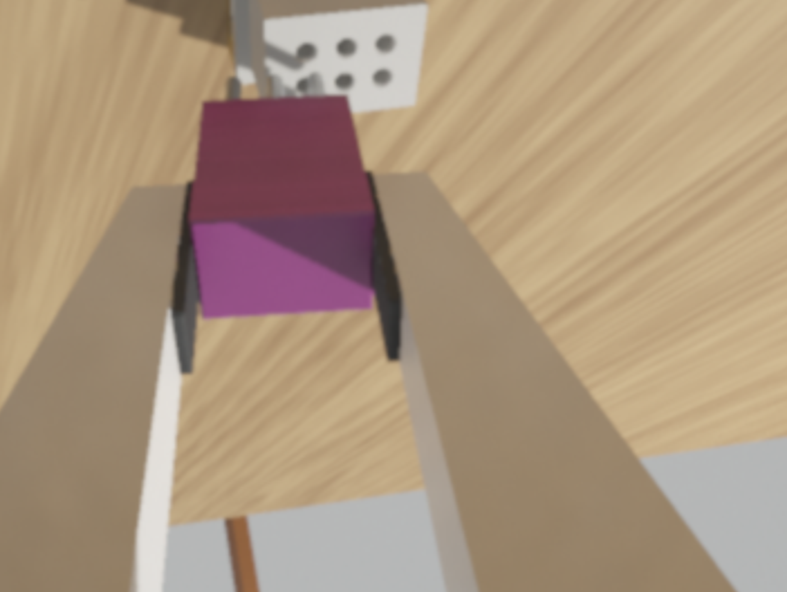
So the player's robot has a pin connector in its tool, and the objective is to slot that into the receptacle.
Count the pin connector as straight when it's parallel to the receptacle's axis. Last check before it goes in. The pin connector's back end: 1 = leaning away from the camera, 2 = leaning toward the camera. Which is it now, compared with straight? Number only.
2
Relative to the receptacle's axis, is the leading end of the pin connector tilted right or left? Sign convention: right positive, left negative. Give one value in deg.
+5
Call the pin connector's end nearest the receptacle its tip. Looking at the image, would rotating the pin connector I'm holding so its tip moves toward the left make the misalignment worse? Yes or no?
No
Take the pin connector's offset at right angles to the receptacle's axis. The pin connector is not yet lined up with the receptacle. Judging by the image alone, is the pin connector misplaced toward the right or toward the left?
Toward the left
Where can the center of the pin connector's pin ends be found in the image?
[275, 100]
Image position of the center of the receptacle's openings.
[344, 65]
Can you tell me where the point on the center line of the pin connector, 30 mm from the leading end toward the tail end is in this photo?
[282, 231]
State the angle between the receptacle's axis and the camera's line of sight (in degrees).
37°
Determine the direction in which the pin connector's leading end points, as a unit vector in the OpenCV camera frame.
[-0.07, -0.56, 0.83]
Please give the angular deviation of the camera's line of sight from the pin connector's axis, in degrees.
25°
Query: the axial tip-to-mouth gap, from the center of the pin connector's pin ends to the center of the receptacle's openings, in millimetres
1.7 mm
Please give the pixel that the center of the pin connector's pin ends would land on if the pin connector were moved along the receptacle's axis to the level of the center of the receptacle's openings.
[273, 92]
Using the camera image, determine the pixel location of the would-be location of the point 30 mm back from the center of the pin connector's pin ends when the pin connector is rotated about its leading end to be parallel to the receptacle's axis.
[330, 272]
